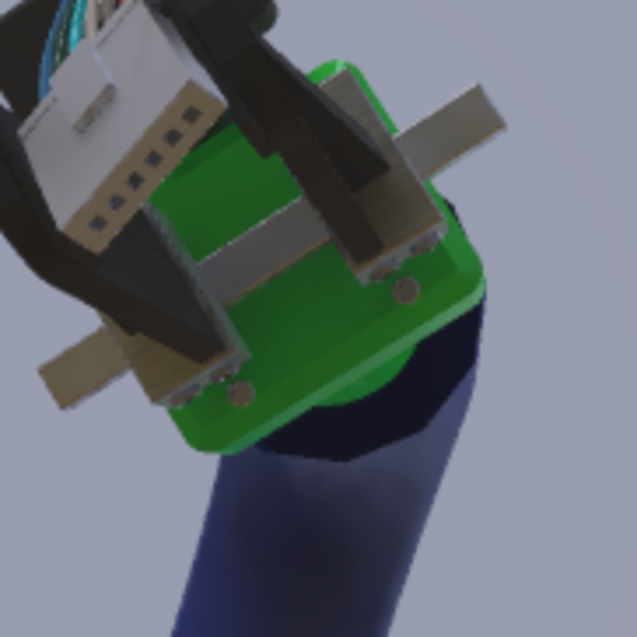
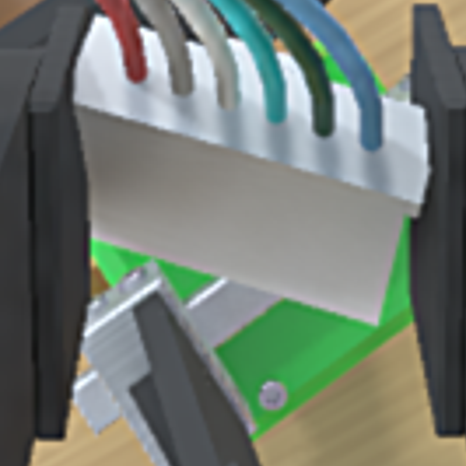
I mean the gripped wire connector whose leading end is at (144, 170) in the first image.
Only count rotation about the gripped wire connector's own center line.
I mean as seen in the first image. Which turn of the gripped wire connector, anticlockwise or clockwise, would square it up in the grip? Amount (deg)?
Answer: 16.9° clockwise
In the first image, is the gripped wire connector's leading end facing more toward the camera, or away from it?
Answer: toward
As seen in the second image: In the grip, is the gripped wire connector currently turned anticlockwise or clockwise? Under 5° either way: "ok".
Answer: clockwise
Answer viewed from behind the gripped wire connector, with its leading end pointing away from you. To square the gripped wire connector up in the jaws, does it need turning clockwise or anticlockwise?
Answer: anticlockwise
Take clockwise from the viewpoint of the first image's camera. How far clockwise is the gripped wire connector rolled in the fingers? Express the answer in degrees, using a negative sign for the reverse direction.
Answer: -16.9
